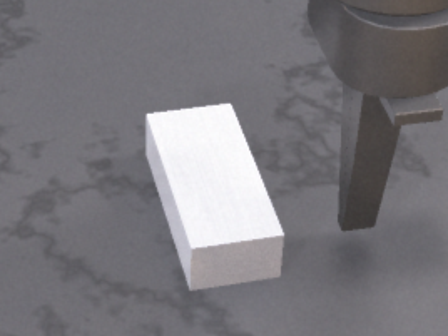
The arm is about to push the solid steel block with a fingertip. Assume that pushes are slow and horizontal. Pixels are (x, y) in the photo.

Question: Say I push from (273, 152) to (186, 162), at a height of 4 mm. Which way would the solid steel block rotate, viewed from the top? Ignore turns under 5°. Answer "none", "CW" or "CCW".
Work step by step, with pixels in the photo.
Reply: In the photo, it goes mostly left.
The center of mass is at (211, 192). Projected to the push's height, it's at (210, 206).
The push's line passes above the center of mass.
Pushing left, above the center of mass, turns it counterclockwise.
Answer: CCW
